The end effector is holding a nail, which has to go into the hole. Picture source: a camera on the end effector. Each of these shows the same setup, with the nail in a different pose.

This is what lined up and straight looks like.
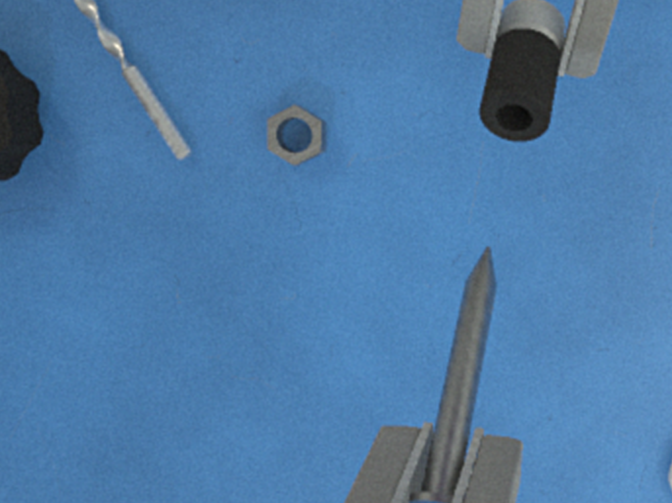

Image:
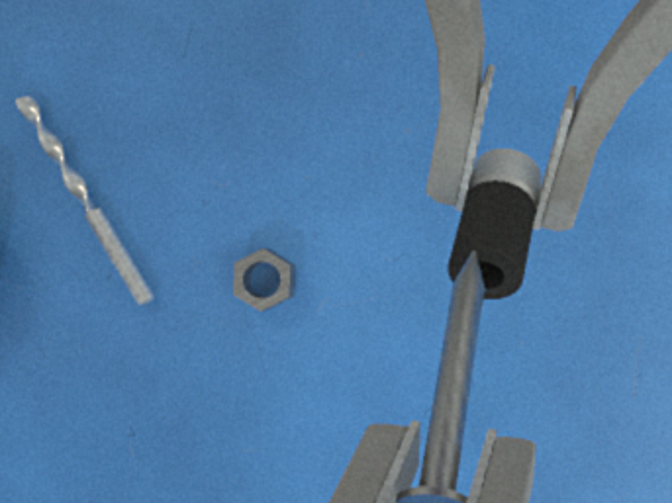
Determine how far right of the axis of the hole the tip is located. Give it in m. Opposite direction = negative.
-0.0023
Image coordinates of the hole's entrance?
[485, 275]

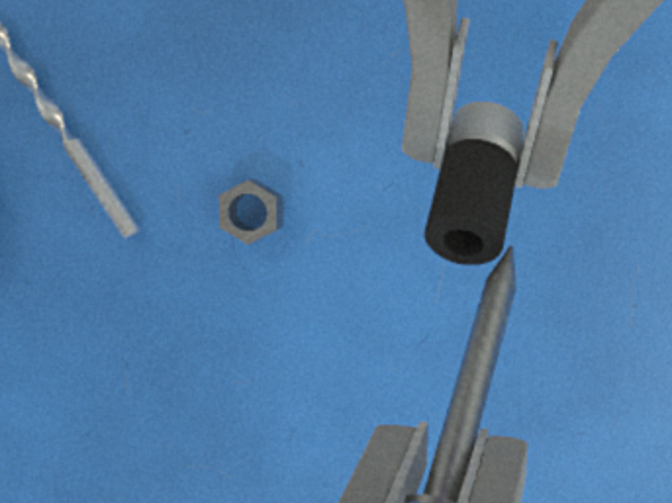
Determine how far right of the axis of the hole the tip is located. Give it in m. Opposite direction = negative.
+0.0066
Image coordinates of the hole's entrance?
[463, 242]

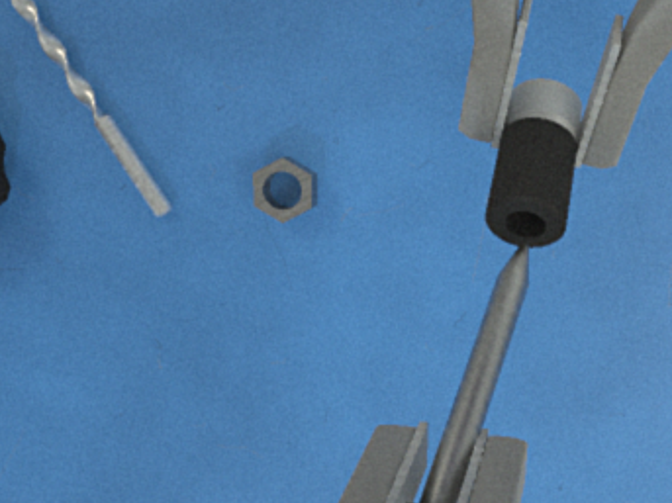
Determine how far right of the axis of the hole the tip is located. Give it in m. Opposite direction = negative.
+0.0006
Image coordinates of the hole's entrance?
[525, 224]

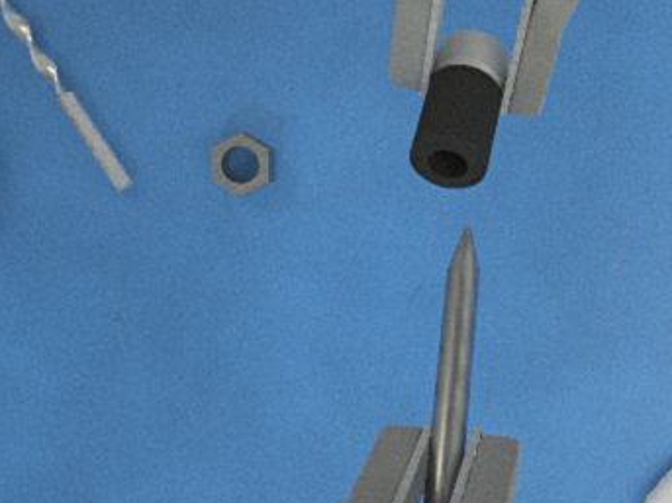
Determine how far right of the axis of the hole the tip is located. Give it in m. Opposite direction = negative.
+0.0046
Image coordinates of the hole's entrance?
[447, 164]

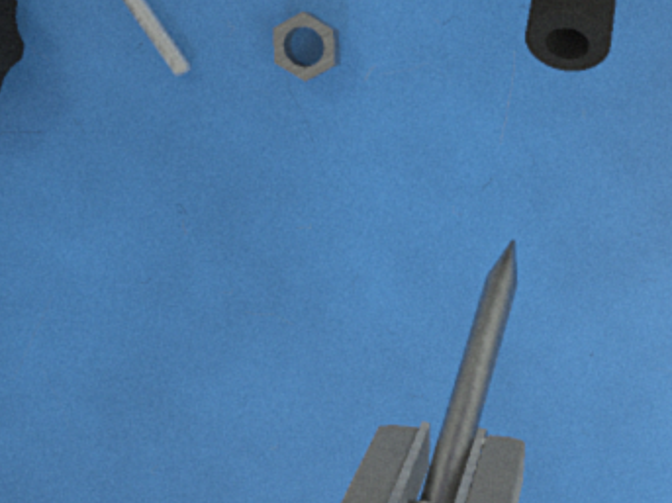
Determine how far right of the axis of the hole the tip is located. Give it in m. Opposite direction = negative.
-0.0031
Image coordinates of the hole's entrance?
[567, 44]

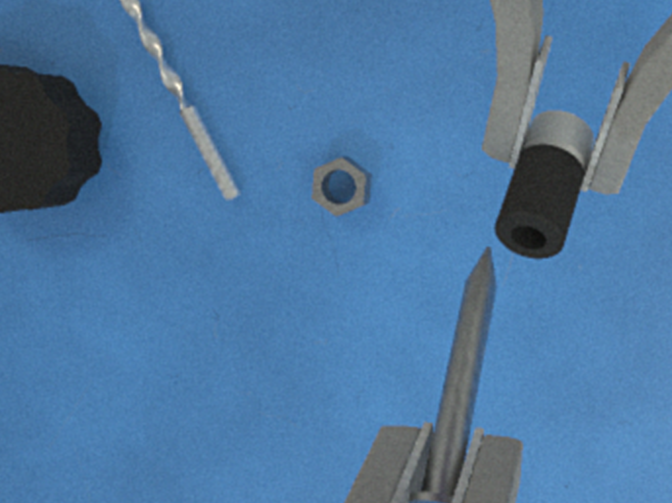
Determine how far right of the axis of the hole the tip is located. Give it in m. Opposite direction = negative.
-0.0051
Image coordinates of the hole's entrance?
[528, 237]

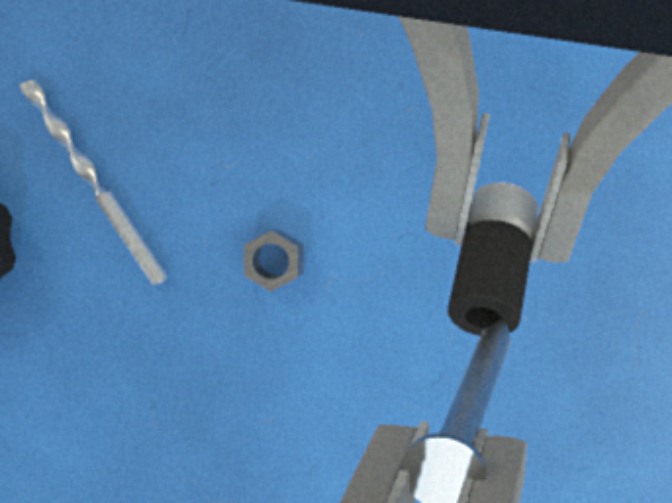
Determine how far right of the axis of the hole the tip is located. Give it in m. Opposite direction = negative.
+0.0030
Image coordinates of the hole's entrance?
[483, 318]
